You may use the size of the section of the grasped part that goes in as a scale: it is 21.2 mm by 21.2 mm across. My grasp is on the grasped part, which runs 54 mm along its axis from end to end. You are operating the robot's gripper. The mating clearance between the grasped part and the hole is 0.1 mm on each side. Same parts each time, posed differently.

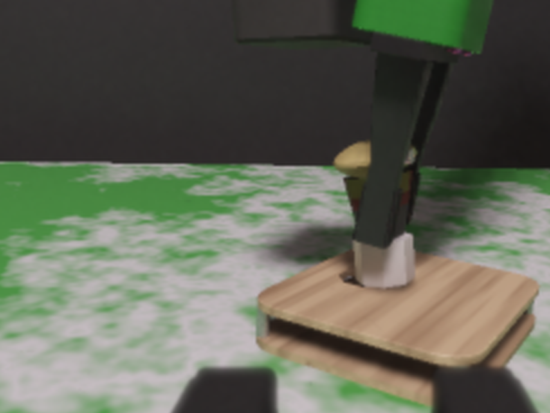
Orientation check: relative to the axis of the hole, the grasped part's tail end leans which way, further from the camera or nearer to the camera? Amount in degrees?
Further, 3.8 degrees

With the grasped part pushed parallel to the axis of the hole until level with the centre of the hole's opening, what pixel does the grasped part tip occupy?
(385, 284)

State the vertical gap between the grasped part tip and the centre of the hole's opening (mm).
1.7 mm

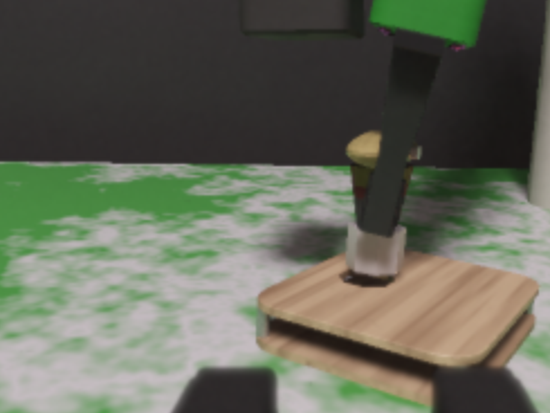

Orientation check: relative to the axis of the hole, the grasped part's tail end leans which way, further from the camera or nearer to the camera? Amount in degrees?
Further, 2.1 degrees

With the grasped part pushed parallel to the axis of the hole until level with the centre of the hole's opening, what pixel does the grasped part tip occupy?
(373, 276)

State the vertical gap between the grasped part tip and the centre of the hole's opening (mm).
3.7 mm

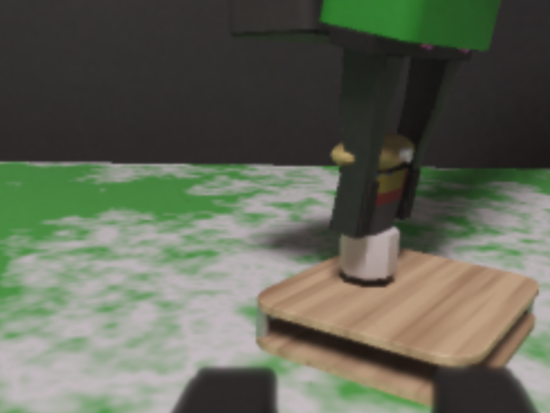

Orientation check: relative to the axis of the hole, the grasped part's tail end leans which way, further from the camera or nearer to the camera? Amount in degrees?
0.0 degrees

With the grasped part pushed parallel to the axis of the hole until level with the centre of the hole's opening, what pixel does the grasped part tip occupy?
(367, 277)

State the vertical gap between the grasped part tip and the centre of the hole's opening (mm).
3.1 mm

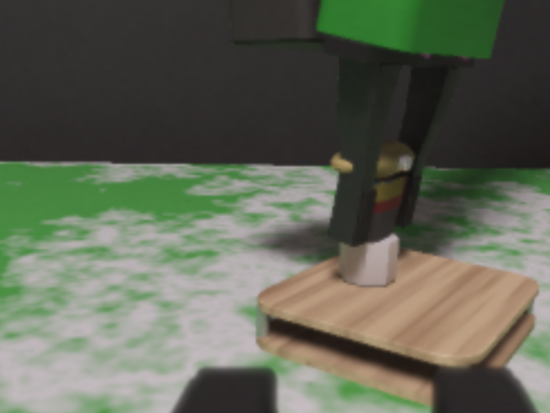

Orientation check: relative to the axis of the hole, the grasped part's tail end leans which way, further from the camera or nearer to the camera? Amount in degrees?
0.0 degrees

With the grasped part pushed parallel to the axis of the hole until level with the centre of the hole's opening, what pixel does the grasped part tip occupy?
(366, 277)

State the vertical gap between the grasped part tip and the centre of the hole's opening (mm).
0.2 mm

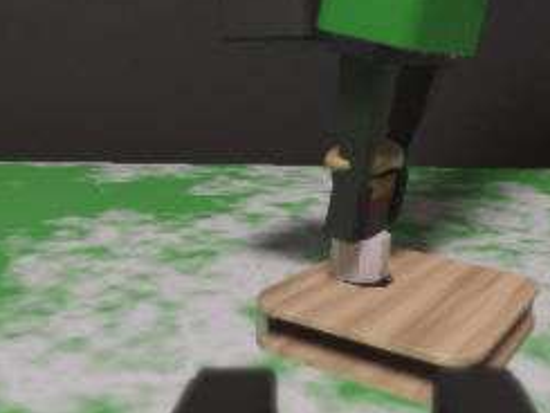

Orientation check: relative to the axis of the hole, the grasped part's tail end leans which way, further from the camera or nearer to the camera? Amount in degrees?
Nearer, 0.4 degrees

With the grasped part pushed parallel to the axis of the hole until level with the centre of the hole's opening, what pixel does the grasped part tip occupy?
(358, 275)

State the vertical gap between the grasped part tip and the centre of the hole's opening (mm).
0.7 mm

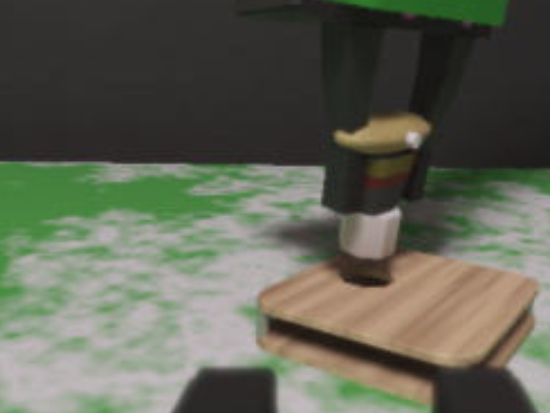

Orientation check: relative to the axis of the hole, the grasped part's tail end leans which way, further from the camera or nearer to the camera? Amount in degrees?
Nearer, 8.0 degrees

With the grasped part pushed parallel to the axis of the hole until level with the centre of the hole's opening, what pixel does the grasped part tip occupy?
(363, 276)

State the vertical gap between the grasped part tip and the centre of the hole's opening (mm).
12.3 mm

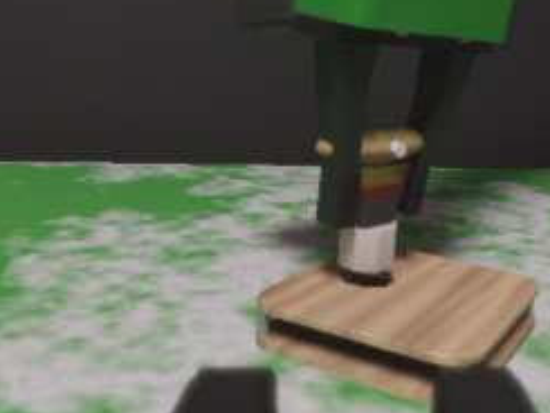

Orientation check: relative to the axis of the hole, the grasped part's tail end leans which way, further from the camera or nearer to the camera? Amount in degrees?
Nearer, 2.4 degrees

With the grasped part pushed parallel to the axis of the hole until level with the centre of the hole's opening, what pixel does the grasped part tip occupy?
(364, 278)

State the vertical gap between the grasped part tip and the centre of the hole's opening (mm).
6.4 mm

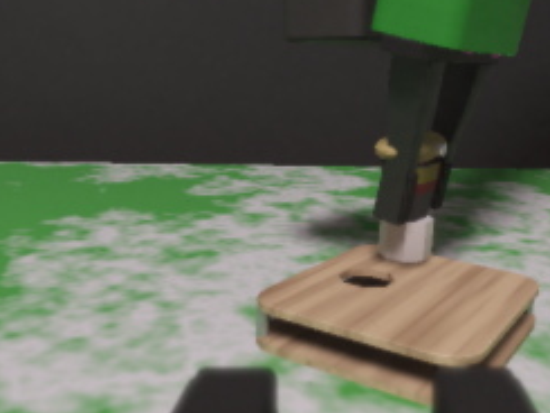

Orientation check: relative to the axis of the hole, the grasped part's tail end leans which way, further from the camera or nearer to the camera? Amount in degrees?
0.0 degrees

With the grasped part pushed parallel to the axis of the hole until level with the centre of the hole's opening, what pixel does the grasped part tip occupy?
(403, 260)

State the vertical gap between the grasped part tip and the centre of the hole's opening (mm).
2.5 mm
